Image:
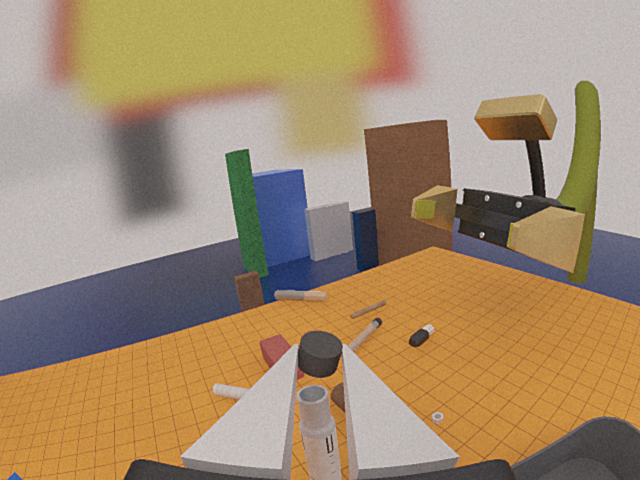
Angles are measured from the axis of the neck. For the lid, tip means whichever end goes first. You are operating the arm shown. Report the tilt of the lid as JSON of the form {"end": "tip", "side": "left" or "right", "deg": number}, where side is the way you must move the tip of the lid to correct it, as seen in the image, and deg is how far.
{"end": "tip", "side": "right", "deg": 14.2}
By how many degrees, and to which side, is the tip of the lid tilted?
14.2° to the left
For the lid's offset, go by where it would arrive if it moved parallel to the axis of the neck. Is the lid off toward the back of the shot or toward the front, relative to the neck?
Toward the back
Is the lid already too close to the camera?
No
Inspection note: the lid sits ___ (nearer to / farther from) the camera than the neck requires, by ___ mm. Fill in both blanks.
Farther from, 2.1 mm
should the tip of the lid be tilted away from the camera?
no
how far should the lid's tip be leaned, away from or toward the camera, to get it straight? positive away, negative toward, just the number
-12.0°
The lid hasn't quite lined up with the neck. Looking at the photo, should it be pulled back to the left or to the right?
It should be pulled back to the left.
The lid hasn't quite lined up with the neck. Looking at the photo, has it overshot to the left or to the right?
It has overshot to the right.
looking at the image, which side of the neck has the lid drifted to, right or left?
right
